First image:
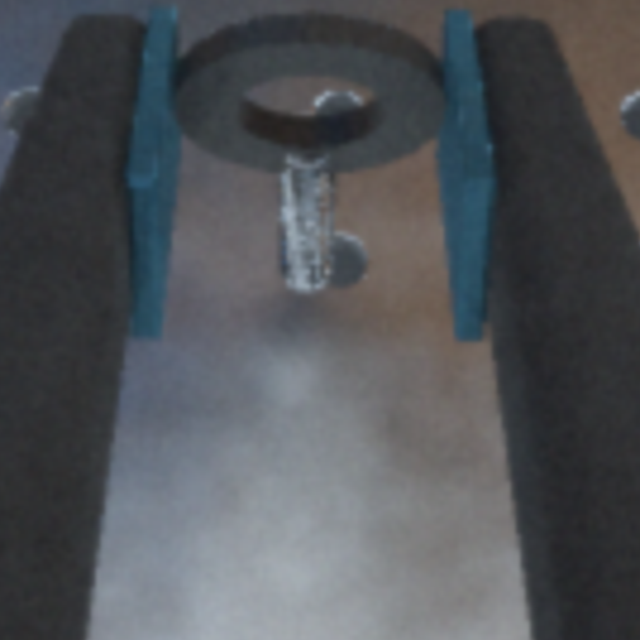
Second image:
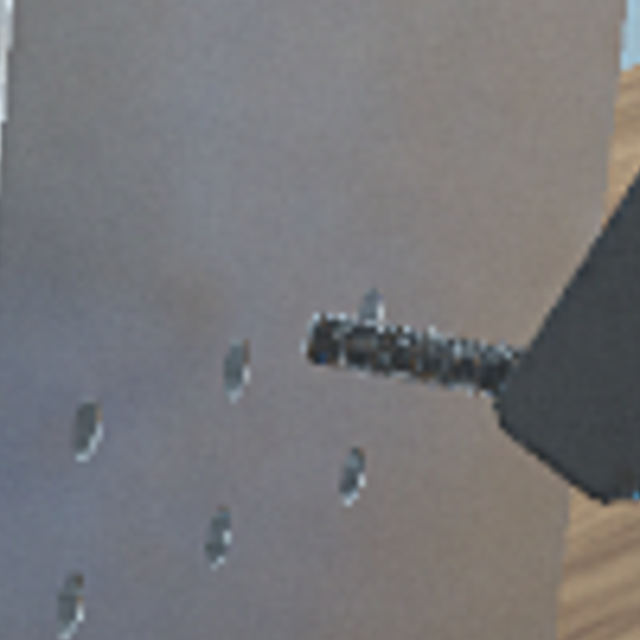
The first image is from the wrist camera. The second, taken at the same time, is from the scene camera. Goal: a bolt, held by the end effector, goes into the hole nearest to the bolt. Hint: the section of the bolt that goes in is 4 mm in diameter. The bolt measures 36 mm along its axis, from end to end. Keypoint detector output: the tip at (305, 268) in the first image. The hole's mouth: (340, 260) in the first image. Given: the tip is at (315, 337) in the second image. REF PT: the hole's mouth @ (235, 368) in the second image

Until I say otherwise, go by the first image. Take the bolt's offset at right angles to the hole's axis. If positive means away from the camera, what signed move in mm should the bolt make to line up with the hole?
+2.9 mm
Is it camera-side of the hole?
Yes.
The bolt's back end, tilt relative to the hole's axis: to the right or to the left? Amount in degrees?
0°
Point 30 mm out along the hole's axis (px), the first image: (352, 72)
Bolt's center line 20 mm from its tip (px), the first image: (308, 146)
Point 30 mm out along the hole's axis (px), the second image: (622, 440)
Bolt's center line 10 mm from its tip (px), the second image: (442, 360)
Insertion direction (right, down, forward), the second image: [-0.86, -0.17, 0.49]
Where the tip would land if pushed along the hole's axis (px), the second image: (254, 326)
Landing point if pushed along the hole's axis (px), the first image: (304, 293)
